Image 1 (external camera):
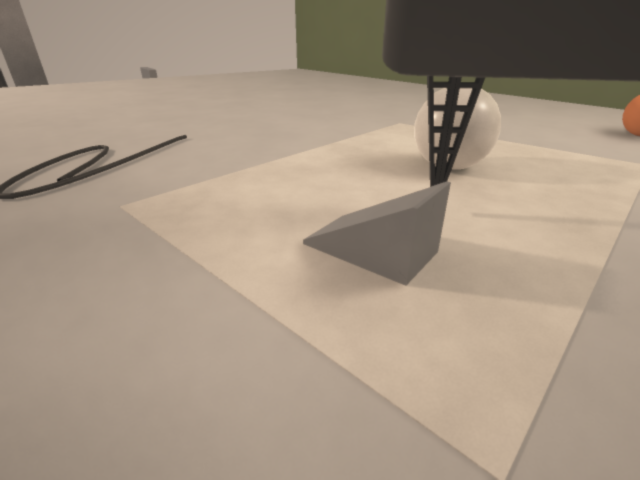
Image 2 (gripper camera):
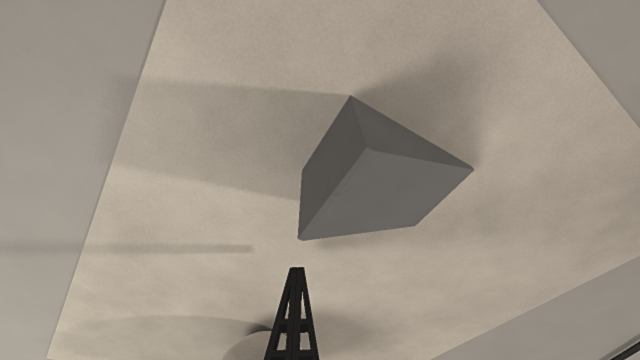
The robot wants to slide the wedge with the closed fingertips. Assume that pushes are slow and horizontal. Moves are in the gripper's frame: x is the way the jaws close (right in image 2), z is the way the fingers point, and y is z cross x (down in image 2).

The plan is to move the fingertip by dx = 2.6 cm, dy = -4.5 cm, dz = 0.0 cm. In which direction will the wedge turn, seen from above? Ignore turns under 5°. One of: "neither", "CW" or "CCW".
neither
